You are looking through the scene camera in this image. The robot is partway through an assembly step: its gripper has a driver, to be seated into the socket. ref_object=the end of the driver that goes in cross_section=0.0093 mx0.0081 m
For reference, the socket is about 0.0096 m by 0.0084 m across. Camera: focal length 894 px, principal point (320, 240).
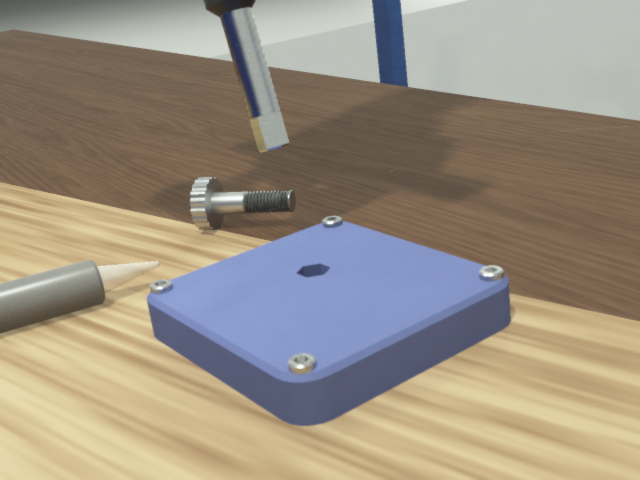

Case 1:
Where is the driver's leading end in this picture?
(274, 148)
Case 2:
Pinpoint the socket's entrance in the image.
(313, 270)
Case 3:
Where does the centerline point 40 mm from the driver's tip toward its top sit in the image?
(235, 12)
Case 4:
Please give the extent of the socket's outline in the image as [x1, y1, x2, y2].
[297, 263, 330, 277]
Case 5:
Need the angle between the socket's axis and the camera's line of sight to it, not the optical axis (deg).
67 degrees
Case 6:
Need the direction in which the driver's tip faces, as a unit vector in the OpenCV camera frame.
[0.27, 0.96, 0.12]
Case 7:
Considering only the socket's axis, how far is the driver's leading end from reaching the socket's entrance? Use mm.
28.8 mm
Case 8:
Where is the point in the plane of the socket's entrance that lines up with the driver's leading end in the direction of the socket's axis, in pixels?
(287, 241)
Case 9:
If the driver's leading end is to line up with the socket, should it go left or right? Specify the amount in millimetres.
right, 6.1 mm
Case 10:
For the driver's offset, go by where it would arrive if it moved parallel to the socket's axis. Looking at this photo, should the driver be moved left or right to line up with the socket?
It should be moved right.
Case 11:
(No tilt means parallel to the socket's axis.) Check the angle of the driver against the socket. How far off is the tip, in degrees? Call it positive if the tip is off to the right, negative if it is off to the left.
+8°
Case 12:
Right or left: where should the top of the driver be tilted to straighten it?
right
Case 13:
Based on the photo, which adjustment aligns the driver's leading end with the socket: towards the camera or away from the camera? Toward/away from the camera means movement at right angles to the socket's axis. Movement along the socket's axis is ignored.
towards
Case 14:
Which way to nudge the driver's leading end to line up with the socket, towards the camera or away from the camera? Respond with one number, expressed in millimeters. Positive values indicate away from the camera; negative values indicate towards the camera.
-25.6
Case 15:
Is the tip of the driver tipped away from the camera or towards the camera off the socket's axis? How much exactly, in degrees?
towards, 14 degrees
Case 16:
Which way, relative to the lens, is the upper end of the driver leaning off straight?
Away from the lens
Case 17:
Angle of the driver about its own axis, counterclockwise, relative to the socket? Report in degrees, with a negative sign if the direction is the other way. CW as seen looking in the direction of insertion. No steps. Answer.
0
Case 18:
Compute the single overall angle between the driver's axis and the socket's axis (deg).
16 degrees
